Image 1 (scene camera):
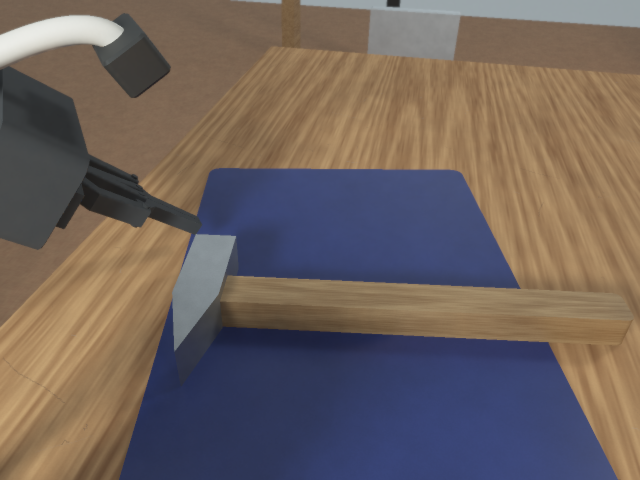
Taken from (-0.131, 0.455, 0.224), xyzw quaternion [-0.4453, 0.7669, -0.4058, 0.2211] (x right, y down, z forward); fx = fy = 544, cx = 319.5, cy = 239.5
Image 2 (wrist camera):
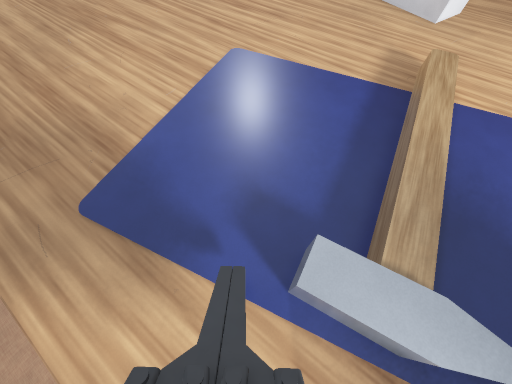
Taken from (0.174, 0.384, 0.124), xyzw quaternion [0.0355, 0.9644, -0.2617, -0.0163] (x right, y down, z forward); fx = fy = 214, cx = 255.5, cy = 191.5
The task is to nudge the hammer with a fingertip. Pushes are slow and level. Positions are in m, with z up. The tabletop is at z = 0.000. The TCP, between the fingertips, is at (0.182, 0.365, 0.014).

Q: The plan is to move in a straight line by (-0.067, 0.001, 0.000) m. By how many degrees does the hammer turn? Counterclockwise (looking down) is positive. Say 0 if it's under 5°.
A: 0

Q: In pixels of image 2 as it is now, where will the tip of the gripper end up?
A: (366, 265)

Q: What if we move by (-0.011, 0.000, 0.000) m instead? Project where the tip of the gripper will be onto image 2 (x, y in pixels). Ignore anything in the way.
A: (256, 271)

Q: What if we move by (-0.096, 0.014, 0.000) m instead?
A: (435, 289)

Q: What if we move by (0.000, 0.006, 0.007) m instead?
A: (232, 286)

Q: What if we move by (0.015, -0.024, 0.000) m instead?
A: (204, 228)
